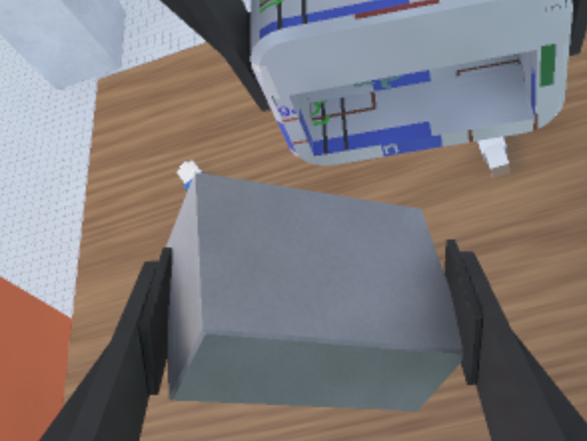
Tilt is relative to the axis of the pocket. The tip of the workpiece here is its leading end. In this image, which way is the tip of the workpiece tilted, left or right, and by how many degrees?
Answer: Left, 7 degrees

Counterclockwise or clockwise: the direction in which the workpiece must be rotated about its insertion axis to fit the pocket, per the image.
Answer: counterclockwise

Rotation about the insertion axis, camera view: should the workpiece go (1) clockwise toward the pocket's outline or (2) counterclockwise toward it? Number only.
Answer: 2

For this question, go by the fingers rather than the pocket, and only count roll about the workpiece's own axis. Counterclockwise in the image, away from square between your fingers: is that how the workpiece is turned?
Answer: No

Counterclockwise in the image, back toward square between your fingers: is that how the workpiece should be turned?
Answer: Yes

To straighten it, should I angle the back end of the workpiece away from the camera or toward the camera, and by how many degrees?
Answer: Away from the camera, 11 degrees

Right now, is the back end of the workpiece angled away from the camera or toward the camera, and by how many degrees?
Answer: Toward the camera, 11 degrees

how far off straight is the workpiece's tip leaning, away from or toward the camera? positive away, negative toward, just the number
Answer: +11°

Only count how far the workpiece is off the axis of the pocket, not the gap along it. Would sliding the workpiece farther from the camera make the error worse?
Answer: Yes

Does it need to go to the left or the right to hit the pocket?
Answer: right

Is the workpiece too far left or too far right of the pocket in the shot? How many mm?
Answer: Left, 23.0 mm
